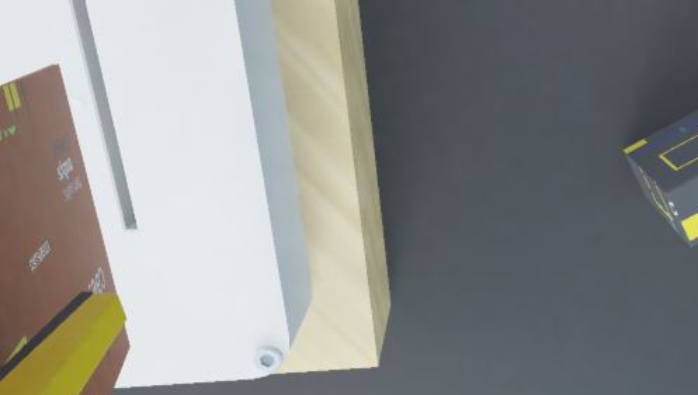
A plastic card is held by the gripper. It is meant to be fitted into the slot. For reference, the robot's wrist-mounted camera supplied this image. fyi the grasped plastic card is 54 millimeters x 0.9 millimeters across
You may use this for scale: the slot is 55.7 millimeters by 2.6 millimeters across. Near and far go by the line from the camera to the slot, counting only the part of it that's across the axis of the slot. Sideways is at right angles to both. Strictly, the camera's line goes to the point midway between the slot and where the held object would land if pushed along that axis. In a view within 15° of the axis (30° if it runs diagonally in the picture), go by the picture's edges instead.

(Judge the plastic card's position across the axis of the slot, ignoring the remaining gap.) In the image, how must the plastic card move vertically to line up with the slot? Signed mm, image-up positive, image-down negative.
+18 mm
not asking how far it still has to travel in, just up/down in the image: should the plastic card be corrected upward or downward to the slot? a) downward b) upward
b
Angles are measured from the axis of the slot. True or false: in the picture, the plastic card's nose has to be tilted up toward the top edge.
False
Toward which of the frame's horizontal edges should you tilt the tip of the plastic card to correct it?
Toward the bottom edge
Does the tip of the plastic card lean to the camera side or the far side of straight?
It leans to the far side, by 9.6°.
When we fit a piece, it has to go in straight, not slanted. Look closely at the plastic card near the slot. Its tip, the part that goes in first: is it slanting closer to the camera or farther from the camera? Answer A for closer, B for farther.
B
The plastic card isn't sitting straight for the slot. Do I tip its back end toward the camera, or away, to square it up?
Away
